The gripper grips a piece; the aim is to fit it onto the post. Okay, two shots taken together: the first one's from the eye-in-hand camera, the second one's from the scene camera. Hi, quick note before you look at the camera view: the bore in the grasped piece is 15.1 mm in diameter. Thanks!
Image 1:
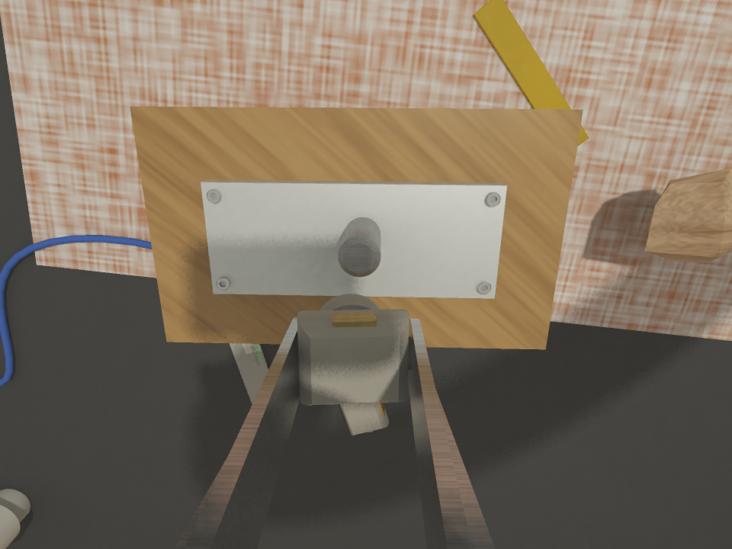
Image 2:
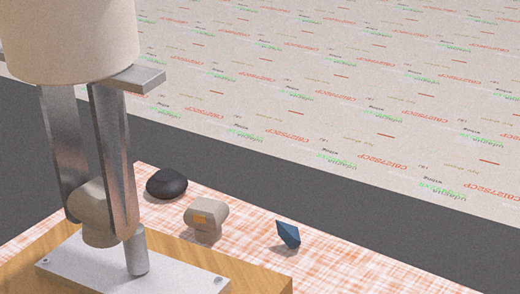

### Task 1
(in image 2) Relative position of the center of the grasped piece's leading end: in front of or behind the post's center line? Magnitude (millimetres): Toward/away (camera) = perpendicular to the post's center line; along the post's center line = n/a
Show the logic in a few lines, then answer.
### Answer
Image 2: leading end at (103, 236), post at (132, 226)
Image 1: leading end at (350, 327), post at (359, 258)
Let g be the gap along the axis, d the offset away from image 2's camera, and s the offset to the right in image 2
s ≈ -18.3 mm
In image 2 it looks -3.4 mm out along the axis: 0.82 g + 0.58 d + 0.01 s = -3.4
In image 1 it looks 0.4 mm across the axis (right is positive): -0.8 d + 0.6 s = 0.4
Solving: g = 6.1 mm, d = -14.2 mm
Answer: In front, 14.2 mm
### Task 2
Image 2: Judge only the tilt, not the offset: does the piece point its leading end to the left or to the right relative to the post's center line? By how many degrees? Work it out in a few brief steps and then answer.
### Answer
Leading end at (103, 236)
30 mm back along its center line: (103, 194)
If it were straight, that would be at (95, 195)
The difference has a component of 7.6 px to the right
At about 1.76 px/mm, that's 7.6 / 1.76 = 4.3 mm
Its back end leans asin(4.3 / 30) = 8° that way, so its leading end points to the left
Answer: Left, 8°
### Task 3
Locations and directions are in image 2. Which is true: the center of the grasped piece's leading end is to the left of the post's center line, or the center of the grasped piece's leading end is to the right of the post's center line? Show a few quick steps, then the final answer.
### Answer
Leading end at (103, 236), post at (132, 226)
Gap along the axis ≈ 6.2 mm
Pushed straight on, it lands at (104, 244)
Its miss has a component of 30.4 px to the left
Scale that way ≈ 1.66 px/mm
Offset = 30.4 / 1.66 = 18.3 mm
Answer: Left
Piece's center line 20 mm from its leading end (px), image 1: (353, 350)
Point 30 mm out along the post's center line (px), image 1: (354, 290)
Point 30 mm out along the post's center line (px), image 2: (126, 185)
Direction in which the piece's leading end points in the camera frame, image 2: [-0.10, 0.87, 0.47]
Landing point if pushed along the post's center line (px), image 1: (351, 320)
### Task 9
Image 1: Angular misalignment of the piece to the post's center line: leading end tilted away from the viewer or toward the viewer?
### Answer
Away
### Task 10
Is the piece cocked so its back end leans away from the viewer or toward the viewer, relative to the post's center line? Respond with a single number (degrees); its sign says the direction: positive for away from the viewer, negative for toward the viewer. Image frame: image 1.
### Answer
-6
